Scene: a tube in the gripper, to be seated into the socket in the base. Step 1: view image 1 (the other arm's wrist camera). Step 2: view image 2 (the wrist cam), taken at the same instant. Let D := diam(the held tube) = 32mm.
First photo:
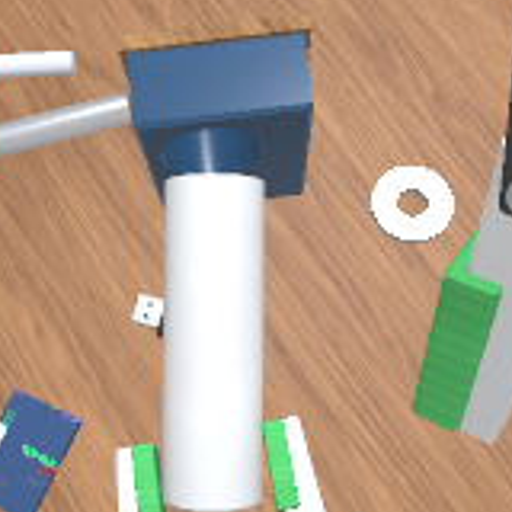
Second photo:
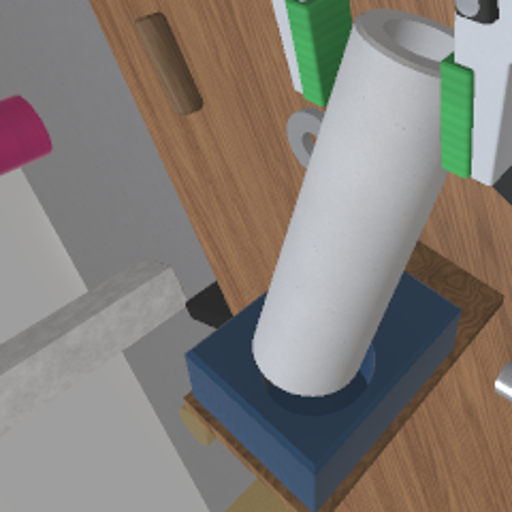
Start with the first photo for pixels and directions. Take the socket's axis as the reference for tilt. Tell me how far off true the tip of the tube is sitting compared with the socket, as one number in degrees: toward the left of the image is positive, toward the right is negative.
-6°
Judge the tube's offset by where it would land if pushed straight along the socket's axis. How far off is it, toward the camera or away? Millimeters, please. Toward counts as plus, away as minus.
+4.3 mm
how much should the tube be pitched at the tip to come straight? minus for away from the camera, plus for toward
-14°
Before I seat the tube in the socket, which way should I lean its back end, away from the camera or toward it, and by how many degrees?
Toward the camera, by 14 degrees.
